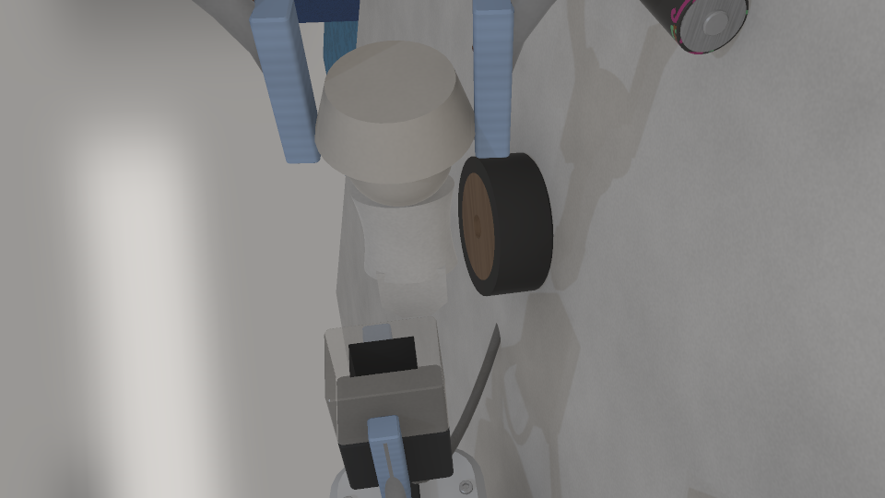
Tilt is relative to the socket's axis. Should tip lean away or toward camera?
toward
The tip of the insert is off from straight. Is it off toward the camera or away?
away
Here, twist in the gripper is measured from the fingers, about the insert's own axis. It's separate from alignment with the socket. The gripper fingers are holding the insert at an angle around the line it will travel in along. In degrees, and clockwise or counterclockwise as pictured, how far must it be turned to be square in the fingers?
4 degrees, clockwise
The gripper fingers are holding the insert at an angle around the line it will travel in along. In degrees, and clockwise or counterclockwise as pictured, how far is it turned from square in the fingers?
4 degrees, counterclockwise
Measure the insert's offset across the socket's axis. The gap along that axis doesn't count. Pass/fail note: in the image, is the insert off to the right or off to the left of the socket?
Off to the right
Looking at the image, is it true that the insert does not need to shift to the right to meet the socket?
Yes
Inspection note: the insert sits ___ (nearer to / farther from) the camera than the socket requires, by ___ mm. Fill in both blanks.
Farther from, 9.0 mm
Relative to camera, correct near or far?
Near
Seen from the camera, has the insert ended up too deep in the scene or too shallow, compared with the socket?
Too deep
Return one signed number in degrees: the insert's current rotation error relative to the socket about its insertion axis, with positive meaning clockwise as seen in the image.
3
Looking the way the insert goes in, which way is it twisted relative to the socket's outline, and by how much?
Clockwise, 3°
